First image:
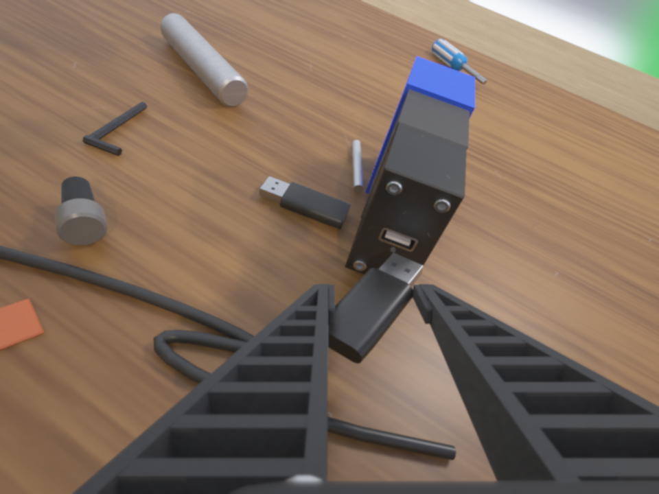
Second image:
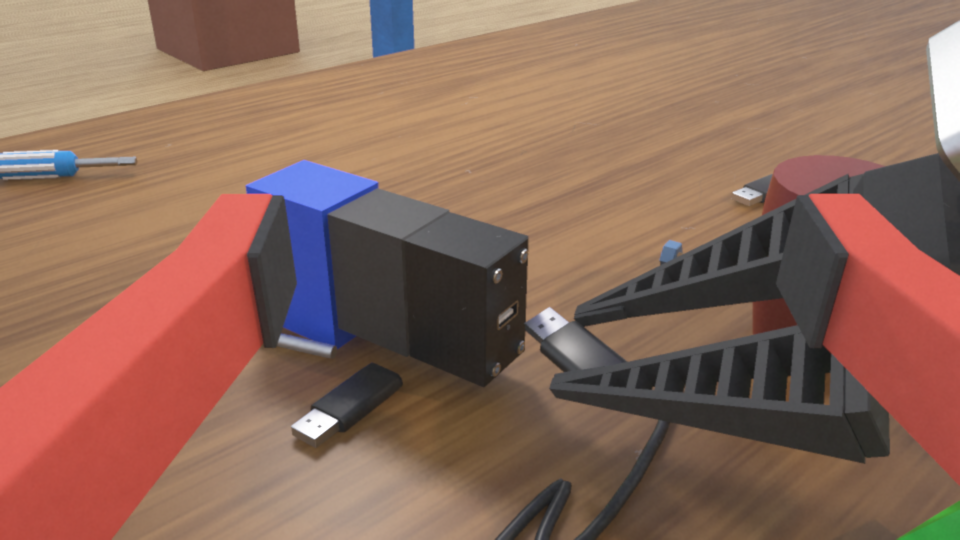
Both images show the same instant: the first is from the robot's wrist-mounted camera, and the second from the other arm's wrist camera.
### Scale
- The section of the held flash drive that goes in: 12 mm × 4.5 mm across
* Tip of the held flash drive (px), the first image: (407, 263)
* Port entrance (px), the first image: (397, 239)
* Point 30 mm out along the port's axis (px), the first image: (385, 297)
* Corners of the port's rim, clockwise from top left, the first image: (384, 229), (416, 241), (411, 250), (380, 238)
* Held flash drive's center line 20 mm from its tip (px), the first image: (379, 296)
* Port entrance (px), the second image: (508, 315)
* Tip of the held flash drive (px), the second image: (537, 318)
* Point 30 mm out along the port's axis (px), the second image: (580, 341)
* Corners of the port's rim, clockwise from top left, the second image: (498, 317), (517, 301), (516, 313), (498, 328)
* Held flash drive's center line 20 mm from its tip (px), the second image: (573, 348)
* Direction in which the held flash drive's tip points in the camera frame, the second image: [-0.57, -0.48, 0.66]
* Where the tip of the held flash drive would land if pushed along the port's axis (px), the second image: (515, 311)
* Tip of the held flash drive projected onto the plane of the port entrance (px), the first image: (410, 247)
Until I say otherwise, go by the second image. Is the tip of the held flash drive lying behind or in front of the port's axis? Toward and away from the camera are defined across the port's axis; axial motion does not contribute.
Behind
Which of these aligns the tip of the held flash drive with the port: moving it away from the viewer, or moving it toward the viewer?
Toward
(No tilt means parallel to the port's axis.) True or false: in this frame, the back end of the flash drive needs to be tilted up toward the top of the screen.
True
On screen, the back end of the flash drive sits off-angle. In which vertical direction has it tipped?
Down
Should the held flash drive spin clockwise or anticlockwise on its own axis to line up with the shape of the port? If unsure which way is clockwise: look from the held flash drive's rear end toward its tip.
Clockwise
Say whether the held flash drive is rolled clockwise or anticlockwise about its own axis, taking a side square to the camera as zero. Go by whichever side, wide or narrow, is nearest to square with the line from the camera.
Clockwise
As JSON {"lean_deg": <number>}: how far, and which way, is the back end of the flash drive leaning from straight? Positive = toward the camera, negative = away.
{"lean_deg": 14}
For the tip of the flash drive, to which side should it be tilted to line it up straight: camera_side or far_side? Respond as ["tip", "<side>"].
["tip", "camera_side"]
